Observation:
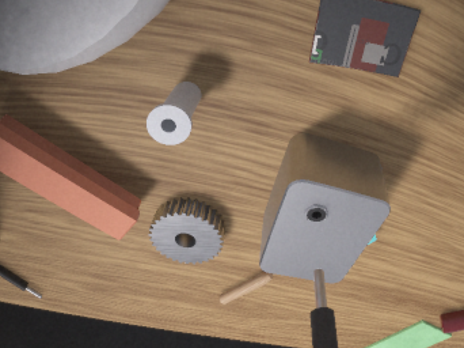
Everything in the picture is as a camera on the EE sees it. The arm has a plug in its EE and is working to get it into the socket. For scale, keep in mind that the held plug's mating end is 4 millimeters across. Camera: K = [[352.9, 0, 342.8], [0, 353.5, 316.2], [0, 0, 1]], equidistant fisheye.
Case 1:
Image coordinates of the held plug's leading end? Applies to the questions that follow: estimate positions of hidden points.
(318, 270)
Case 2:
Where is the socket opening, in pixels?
(316, 214)
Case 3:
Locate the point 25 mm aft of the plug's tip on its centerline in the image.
(323, 331)
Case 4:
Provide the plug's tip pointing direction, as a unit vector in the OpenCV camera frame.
[-0.11, -0.87, 0.48]
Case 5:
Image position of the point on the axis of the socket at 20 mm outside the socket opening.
(317, 251)
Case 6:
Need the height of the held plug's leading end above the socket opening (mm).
29 mm
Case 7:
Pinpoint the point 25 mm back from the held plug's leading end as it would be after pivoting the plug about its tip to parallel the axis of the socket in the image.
(320, 332)
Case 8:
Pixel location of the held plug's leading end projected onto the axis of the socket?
(318, 270)
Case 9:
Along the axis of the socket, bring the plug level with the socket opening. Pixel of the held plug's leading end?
(316, 214)
